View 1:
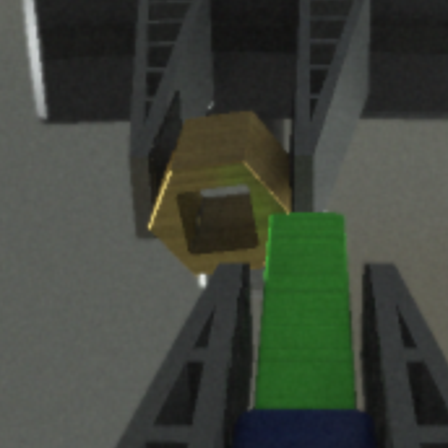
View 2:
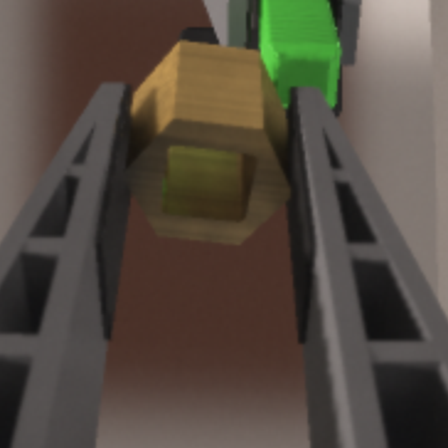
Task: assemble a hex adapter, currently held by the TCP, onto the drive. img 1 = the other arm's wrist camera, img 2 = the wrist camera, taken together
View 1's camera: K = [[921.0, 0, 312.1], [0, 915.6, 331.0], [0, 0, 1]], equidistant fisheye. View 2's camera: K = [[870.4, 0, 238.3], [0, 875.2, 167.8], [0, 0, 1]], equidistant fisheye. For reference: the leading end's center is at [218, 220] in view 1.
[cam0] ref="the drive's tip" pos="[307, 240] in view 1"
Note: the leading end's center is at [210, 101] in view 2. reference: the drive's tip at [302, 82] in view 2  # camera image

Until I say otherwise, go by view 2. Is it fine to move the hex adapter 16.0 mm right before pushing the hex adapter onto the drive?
Not yet. Tilt the hex adapter's rear end 3.2 deg toward the camera, pivoting on its leading end. Roll it 7.1 deg counterclockwise, as seen from its rear end. Then make that move, and guide it straight on.
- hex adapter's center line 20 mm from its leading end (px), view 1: [227, 170]
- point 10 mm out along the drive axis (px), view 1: [307, 215]
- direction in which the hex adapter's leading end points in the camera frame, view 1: [0.00, 0.60, -0.80]
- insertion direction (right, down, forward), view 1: [0.00, 0.55, -0.83]
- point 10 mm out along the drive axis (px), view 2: [307, 112]
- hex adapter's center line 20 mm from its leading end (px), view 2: [208, 175]
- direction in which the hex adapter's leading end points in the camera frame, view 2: [-0.01, -0.61, 0.79]
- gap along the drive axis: 4.0 mm
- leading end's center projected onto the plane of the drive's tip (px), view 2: [210, 89]
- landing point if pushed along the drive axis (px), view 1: [215, 231]
